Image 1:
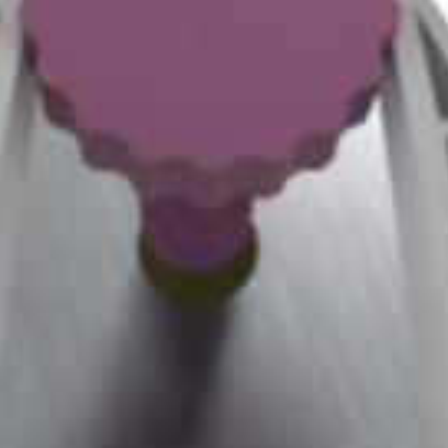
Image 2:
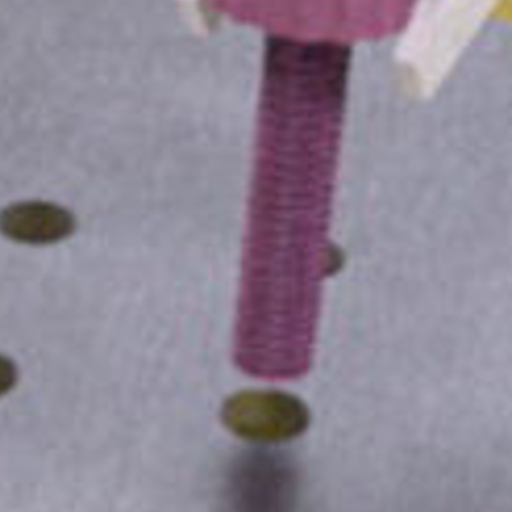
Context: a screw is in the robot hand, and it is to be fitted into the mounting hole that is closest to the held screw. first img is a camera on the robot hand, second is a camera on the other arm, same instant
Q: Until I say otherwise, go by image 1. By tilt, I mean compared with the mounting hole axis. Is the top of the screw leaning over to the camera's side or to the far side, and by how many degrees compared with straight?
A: To the camera's side, 5.8 degrees.
